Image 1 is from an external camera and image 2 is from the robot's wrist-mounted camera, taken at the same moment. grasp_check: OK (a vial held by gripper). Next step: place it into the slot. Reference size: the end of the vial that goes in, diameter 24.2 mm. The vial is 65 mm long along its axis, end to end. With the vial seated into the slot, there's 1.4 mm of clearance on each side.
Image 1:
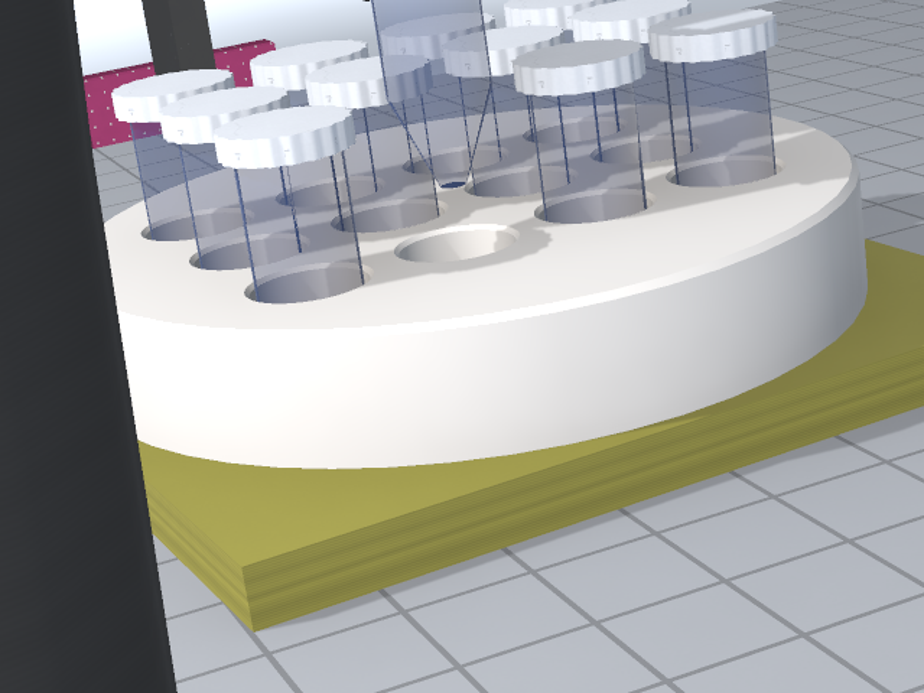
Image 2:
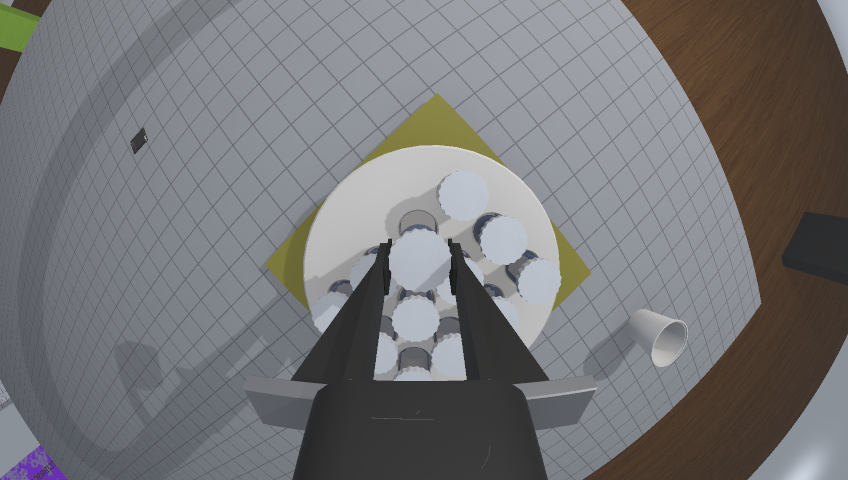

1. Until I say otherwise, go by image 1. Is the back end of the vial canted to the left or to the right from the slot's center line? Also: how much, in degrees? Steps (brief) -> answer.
Leading end at (453, 185)
30 mm back along its center line: (434, 55)
If it were straight, that would be at (435, 55)
The difference has a component of 1.1 px to the left
At about 4.47 px/mm, that's 1.1 / 4.47 = 0.2 mm
Its back end leans asin(0.2 / 30) = 0° that way
So: 0°
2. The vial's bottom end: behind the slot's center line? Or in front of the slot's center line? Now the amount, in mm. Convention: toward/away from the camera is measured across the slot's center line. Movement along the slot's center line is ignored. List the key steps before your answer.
Leading end at (453, 185), slot at (456, 242)
Gap along the axis ≈ 12.7 mm
Pushed straight in, it lands at (461, 238)
Its miss has a component of 3.7 px away from the viewer
Scale that way ≈ 1.16 px/mm
Offset = 3.7 / 1.16 = 3.2 mm
So: behind, 3.2 mm
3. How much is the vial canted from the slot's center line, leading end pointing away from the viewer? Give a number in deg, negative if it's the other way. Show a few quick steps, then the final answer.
If it were straight, the vial would be seen about 76° from end-on
It's seen about 77° from end-on
Its back end leans 77 - 76 = 1° away from the viewer, so its leading end points toward the viewer
So: -1
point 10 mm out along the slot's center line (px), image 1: (450, 200)
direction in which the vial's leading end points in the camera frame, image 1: [0.14, 0.95, 0.29]
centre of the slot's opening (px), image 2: (418, 230)
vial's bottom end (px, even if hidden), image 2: (417, 238)
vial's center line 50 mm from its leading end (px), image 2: (419, 254)
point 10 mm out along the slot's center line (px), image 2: (418, 232)
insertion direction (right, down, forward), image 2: [-0.01, -0.14, 0.99]
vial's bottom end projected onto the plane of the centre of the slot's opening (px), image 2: (417, 235)
